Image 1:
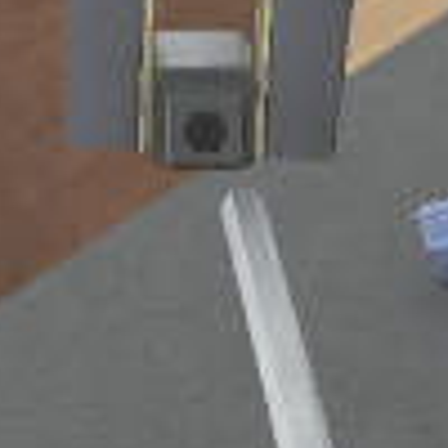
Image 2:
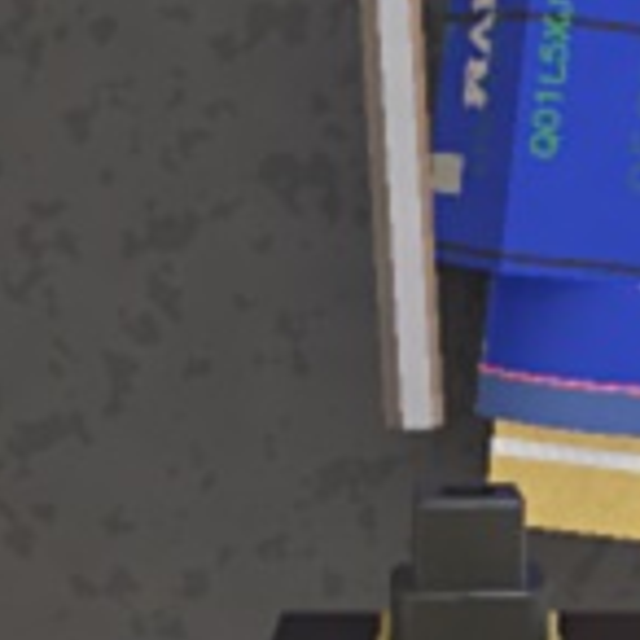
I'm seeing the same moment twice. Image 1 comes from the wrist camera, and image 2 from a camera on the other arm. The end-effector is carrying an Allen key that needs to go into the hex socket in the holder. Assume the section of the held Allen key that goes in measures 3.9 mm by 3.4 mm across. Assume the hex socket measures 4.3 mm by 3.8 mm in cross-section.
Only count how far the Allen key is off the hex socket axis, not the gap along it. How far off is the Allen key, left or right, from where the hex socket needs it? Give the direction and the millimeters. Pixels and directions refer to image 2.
3 mm left
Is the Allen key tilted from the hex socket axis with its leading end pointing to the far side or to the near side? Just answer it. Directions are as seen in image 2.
Near side
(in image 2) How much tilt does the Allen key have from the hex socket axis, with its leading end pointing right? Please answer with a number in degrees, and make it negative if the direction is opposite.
3
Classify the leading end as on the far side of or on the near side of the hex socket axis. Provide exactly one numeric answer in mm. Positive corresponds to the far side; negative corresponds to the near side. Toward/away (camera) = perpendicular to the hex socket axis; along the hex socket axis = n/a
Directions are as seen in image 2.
6
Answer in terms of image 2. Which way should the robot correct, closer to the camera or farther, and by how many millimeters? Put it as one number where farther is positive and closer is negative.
-6 mm
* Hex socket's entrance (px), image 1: (206, 132)
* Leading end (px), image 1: (242, 205)
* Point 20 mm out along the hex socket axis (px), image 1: (214, 184)
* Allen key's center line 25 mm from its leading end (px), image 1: (269, 309)
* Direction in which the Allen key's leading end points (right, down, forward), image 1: [-0.07, -0.50, 0.86]
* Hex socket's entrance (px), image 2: (467, 491)
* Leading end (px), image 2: (414, 428)
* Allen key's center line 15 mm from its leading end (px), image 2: (401, 199)
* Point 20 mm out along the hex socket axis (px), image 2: (465, 176)
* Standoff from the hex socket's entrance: 3 mm
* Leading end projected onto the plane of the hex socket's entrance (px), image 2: (415, 475)
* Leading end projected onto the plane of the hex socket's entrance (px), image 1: (240, 197)
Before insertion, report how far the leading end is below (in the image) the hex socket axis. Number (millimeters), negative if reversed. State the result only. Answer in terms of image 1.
6
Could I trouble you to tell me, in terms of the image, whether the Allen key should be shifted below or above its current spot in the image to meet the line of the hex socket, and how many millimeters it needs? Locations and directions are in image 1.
Above, 6 mm
